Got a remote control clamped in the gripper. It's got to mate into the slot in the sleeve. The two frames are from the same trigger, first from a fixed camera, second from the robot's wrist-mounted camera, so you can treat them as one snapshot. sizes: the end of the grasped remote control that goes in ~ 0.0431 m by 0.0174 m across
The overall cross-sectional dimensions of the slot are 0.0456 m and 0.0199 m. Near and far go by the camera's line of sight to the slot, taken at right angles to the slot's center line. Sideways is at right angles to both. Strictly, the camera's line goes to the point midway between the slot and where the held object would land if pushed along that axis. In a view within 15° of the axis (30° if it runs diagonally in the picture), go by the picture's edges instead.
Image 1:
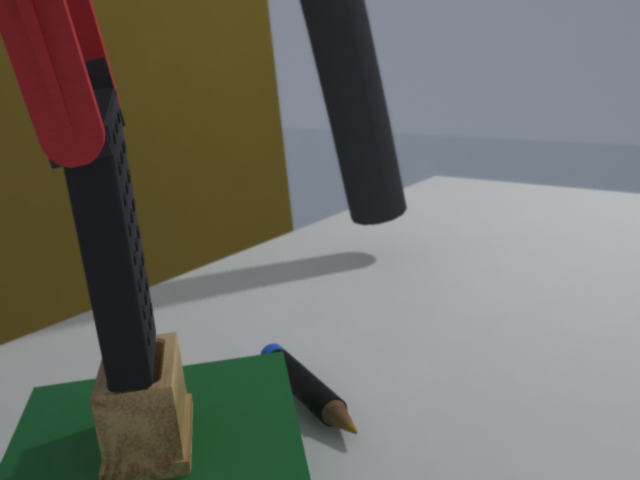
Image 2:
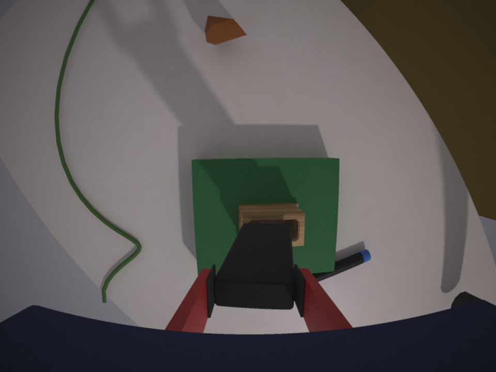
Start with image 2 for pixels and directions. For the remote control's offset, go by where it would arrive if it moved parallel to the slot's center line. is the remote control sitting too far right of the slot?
no
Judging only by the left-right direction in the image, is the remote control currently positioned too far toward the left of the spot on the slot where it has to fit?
Yes
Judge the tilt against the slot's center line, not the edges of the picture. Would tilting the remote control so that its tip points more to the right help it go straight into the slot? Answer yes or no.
no
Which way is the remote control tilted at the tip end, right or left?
Right
